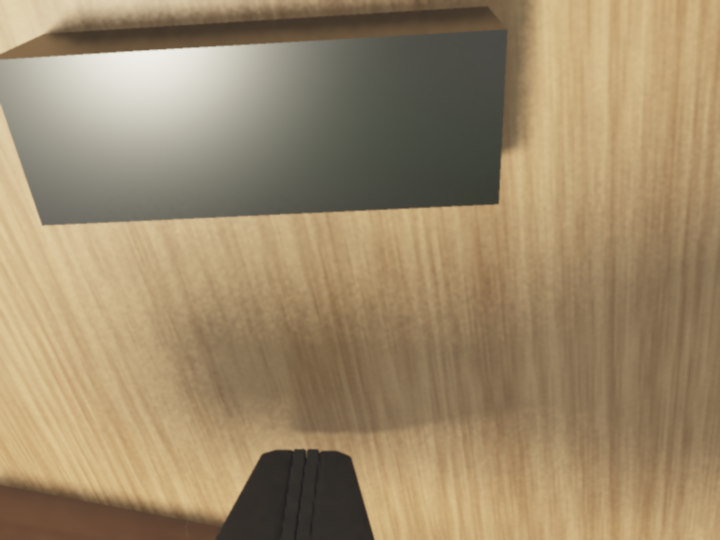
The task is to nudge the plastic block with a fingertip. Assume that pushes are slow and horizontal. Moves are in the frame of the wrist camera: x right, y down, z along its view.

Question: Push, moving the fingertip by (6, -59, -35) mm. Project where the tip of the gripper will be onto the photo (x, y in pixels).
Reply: (332, 34)

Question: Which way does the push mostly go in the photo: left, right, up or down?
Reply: up

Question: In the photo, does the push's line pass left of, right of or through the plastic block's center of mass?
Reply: Right of it

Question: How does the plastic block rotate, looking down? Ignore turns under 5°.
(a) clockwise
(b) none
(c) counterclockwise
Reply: c
